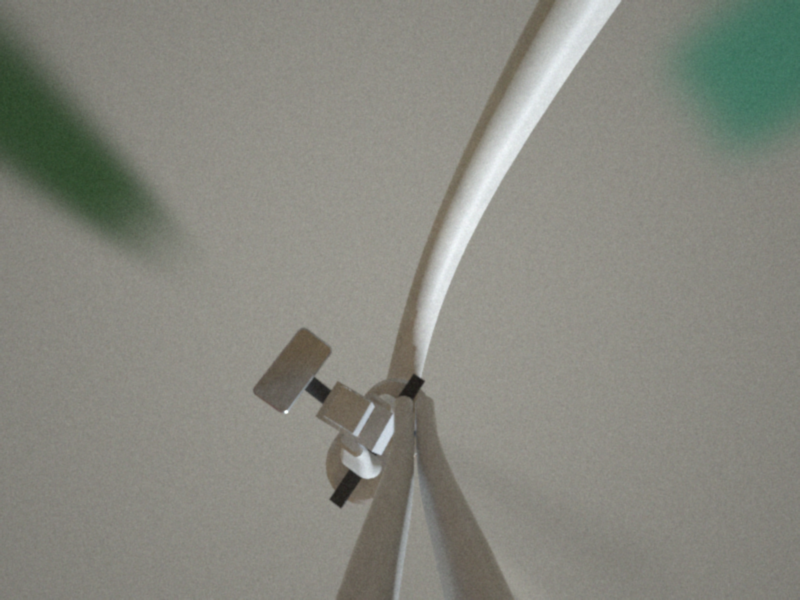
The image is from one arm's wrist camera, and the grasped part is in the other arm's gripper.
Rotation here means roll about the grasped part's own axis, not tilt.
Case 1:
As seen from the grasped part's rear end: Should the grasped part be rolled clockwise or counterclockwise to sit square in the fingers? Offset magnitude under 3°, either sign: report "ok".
counterclockwise
